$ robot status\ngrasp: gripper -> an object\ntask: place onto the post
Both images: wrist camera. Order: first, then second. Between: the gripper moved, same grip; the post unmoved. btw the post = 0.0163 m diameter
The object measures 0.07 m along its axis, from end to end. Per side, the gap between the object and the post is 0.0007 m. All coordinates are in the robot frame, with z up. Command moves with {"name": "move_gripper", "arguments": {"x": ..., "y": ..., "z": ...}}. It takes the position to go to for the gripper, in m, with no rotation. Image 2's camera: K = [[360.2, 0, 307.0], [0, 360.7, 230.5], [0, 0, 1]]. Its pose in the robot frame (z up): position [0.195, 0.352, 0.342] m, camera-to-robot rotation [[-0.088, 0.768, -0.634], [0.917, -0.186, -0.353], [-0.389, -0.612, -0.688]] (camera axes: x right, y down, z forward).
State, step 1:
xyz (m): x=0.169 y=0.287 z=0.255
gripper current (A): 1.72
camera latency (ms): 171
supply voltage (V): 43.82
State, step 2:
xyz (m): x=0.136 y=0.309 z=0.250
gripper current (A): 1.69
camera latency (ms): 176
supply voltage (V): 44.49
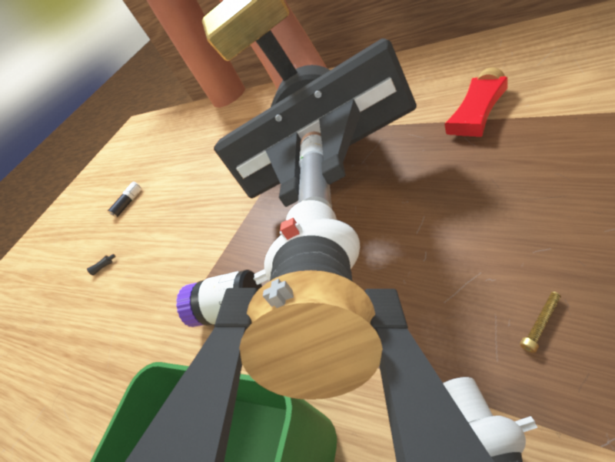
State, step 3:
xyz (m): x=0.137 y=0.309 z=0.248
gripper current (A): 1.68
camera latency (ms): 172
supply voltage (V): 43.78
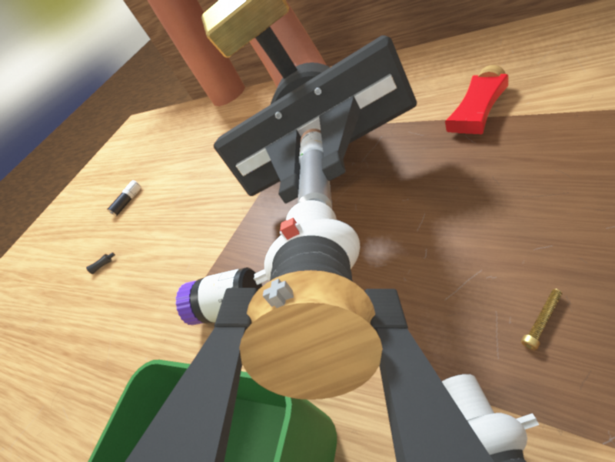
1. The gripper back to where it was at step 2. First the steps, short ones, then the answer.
Now at x=0.137 y=0.309 z=0.248
Move by x=-0.001 y=0.000 z=0.002
x: 0.137 - 0.001 = 0.136
y: 0.309 + 0.000 = 0.309
z: 0.248 + 0.002 = 0.250
Final answer: {"name": "move_gripper", "arguments": {"x": 0.136, "y": 0.309, "z": 0.250}}
